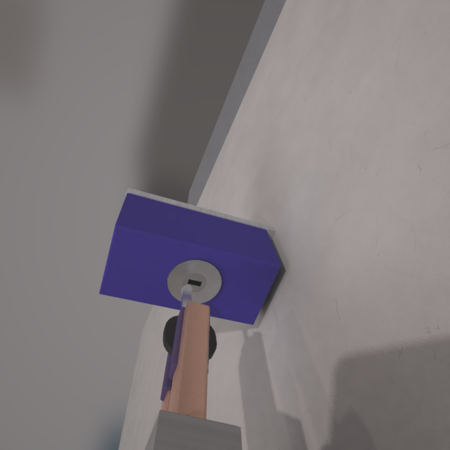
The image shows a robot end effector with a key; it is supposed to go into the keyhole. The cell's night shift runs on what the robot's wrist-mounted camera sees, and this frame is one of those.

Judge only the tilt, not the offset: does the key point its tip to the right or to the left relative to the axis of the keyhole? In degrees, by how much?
1.2° left
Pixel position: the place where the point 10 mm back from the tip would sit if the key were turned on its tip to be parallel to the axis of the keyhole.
(187, 298)
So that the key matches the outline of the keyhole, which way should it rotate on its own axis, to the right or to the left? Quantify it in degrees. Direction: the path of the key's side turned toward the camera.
0.0°
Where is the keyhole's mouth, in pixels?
(194, 282)
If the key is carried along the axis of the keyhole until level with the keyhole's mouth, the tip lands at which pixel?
(187, 278)
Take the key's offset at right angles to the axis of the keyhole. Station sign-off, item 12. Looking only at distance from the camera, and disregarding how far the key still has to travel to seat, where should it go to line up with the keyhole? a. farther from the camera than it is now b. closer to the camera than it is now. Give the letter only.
a
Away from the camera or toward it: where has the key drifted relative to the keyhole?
Toward it
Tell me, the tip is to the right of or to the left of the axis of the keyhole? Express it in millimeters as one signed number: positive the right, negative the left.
-3.5
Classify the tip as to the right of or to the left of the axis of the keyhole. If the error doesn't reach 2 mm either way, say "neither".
left
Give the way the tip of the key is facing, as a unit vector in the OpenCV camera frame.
[-0.11, -0.49, 0.86]
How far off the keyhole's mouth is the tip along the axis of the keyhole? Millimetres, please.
6.6 mm
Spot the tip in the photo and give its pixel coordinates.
(187, 286)
